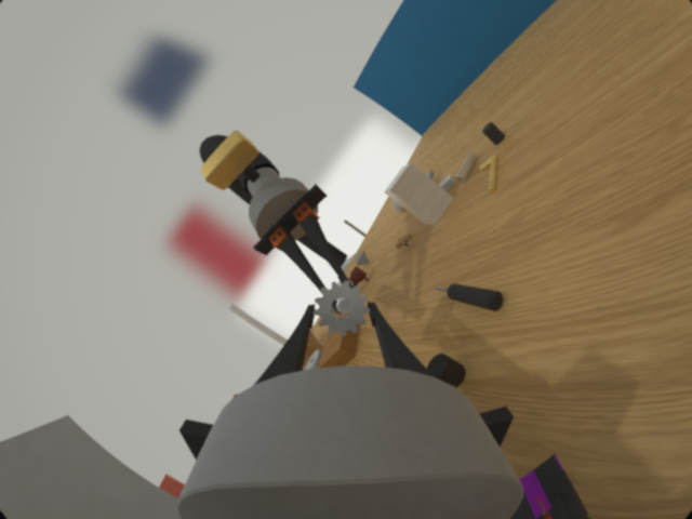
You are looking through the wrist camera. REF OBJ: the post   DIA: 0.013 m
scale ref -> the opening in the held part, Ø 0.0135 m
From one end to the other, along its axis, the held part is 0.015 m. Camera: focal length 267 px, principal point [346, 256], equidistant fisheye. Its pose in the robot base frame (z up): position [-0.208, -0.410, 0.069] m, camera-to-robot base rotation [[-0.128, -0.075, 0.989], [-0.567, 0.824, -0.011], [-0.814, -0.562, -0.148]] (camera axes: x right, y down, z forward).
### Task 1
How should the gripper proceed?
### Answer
Swing the held part's rear end 7 deg down in the image, pivoting on its leading end. Move the held part 3 mm right and 3 mm down in the image. Then guide it straight on.

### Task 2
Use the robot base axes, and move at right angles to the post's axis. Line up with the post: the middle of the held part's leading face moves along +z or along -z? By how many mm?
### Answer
-z, 4 mm

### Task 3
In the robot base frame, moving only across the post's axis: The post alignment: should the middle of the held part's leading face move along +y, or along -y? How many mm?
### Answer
+y, 1 mm

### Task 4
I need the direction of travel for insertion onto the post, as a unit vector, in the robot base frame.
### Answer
[0.99, 0.00, -0.15]
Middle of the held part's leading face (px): [341, 307]
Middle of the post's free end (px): [345, 306]
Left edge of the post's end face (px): [338, 306]
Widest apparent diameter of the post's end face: 15 px
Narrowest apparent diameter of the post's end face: 14 px
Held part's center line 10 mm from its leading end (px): [341, 308]
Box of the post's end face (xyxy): [338, 298, 352, 313]
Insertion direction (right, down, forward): [-0.01, 0.01, 1.00]
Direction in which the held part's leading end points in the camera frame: [-0.02, 0.13, 0.99]

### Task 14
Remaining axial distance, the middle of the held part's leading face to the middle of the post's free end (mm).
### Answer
Hard to tell from nearly end-on: probably 15 to 36 mm. A side view would settle it.
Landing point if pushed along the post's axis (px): [341, 302]
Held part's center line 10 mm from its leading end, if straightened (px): [341, 309]
